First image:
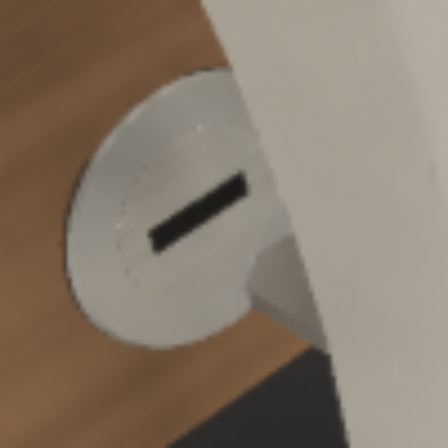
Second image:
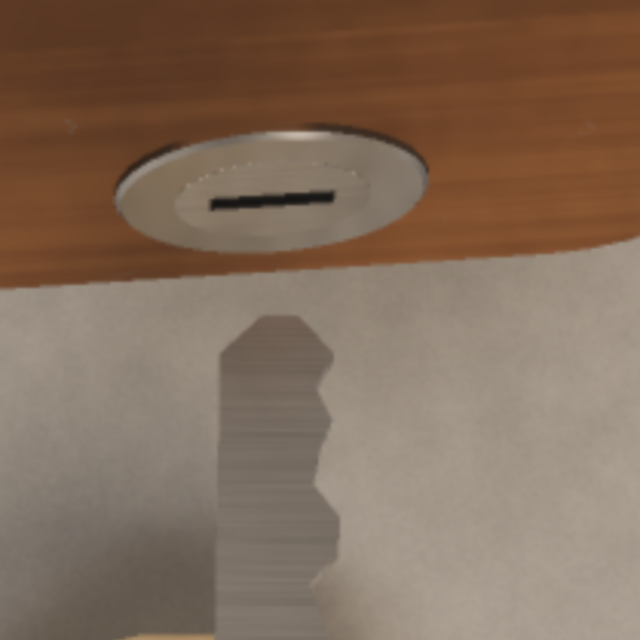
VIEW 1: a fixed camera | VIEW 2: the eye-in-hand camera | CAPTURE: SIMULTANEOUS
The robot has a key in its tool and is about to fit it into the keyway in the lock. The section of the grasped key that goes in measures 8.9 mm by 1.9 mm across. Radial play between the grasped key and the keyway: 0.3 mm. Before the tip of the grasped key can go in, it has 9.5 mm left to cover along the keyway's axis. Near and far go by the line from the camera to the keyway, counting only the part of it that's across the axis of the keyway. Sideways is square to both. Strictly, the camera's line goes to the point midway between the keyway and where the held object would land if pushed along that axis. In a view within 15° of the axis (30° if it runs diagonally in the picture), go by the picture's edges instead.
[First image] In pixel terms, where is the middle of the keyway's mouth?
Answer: (199, 212)
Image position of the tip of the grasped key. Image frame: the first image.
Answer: (274, 254)
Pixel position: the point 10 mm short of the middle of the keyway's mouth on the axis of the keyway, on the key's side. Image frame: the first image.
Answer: (278, 256)
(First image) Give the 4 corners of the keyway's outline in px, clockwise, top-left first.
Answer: (146, 230), (242, 169), (250, 193), (154, 255)
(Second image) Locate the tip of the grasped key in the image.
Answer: (280, 320)
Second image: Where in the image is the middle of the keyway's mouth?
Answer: (272, 200)
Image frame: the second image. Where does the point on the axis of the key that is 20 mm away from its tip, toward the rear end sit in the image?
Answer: (278, 581)
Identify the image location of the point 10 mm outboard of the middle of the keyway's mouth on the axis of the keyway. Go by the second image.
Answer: (280, 326)
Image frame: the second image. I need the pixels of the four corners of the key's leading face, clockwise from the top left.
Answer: (262, 315), (298, 315), (298, 325), (262, 324)
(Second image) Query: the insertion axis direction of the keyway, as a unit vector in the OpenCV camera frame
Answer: [-0.06, -0.97, 0.23]
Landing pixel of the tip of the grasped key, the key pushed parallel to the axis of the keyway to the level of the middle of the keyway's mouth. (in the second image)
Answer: (272, 200)
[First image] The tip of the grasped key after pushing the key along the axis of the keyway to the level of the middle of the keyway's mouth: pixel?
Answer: (199, 212)
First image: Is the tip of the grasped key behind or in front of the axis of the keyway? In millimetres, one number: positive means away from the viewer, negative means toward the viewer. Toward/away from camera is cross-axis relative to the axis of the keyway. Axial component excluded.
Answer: 0.0
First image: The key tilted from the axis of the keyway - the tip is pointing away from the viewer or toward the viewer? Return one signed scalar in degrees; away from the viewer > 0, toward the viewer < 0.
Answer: 5.5
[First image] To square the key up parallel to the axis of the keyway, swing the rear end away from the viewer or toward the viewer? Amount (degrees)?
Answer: Away, 5.5 deg
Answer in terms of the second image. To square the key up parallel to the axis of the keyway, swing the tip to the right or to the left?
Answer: Left
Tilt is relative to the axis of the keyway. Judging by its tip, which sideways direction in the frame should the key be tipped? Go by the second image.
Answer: Left
